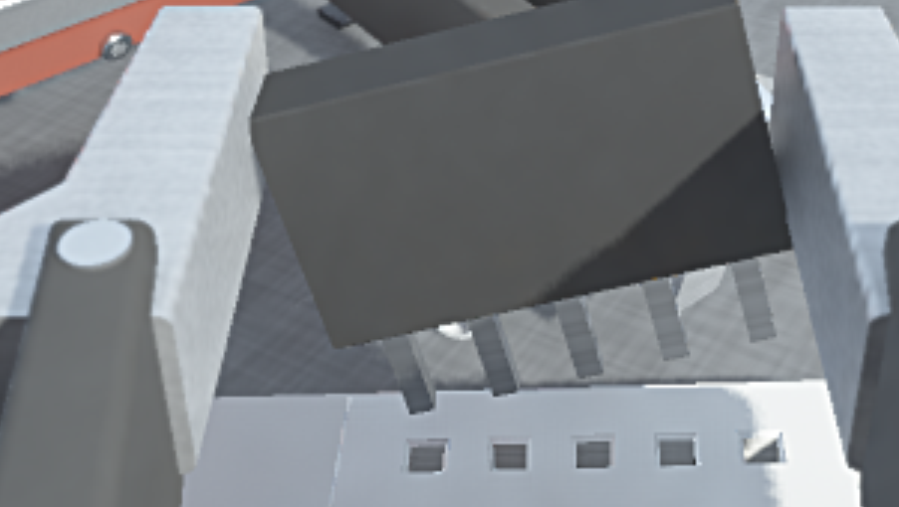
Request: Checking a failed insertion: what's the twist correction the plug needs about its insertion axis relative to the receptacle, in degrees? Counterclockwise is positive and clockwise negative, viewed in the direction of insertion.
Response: -1.7°

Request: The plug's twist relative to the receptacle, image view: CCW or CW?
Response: CCW

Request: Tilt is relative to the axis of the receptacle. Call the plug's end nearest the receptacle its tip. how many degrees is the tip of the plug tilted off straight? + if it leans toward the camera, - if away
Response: +5.5°

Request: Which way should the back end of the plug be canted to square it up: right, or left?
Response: It should be canted right.

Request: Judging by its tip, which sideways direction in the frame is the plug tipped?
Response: Right
